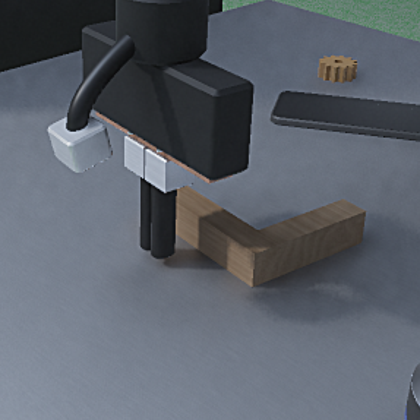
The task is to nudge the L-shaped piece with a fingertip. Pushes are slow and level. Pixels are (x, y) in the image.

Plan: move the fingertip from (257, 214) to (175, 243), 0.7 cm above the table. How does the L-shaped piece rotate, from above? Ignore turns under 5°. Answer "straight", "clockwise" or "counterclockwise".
counterclockwise
